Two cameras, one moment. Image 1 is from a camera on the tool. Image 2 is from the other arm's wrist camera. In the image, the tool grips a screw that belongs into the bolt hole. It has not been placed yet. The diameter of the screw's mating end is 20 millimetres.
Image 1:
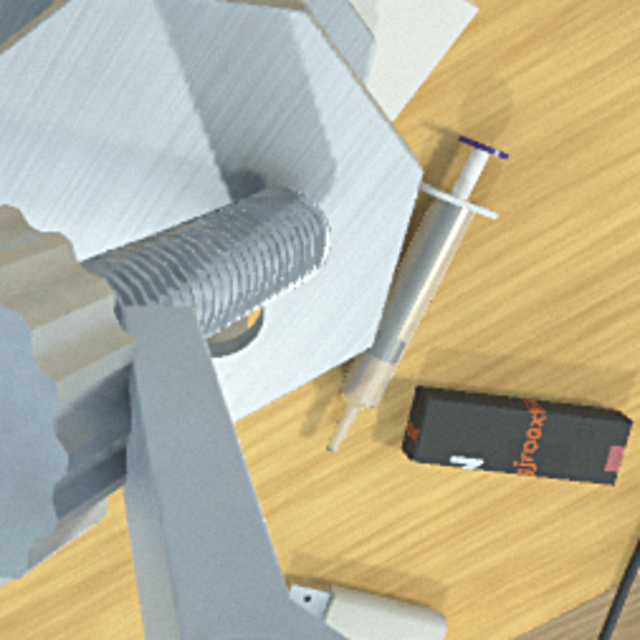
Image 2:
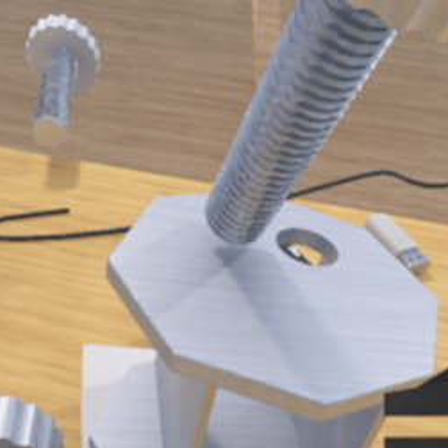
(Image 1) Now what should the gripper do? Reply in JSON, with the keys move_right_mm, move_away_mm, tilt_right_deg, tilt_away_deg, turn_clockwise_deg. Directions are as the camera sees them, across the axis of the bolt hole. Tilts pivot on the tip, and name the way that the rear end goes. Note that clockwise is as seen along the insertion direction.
{"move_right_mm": -15.3, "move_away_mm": 20.4, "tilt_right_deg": 24, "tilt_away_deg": 18, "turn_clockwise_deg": 0}
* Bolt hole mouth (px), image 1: [211, 315]
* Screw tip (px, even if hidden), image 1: [284, 236]
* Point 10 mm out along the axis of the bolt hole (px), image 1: [212, 340]
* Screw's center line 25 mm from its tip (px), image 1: [230, 261]
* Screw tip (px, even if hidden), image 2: [235, 217]
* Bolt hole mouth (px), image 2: [307, 246]
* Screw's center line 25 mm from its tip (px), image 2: [260, 172]
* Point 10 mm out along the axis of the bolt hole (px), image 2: [316, 219]
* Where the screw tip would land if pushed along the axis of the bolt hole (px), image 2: [230, 235]
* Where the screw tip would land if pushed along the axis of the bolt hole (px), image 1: [281, 221]
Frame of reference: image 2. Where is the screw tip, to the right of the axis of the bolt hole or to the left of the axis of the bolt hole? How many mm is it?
24.1 mm left
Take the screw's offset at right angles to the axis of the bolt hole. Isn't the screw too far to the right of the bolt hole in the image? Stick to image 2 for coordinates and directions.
No
